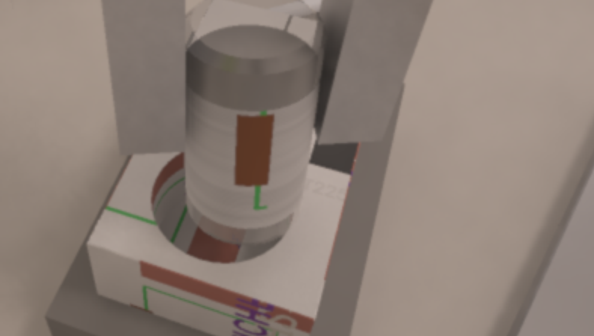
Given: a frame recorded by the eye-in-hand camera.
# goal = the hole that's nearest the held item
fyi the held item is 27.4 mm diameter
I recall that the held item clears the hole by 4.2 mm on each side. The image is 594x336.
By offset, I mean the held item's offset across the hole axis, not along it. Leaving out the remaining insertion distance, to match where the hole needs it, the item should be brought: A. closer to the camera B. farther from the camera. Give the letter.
B
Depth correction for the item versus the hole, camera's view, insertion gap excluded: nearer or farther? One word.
farther
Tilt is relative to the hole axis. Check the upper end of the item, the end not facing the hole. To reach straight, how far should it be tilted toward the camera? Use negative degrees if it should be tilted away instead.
7°
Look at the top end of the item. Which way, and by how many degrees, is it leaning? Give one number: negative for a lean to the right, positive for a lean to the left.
+2°
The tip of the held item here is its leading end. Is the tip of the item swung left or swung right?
It's swung right.
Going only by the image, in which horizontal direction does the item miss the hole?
Rightward
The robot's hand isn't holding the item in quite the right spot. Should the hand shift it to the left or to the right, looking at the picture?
It should shift it to the left.
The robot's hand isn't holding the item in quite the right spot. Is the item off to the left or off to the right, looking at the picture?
It's off to the right.
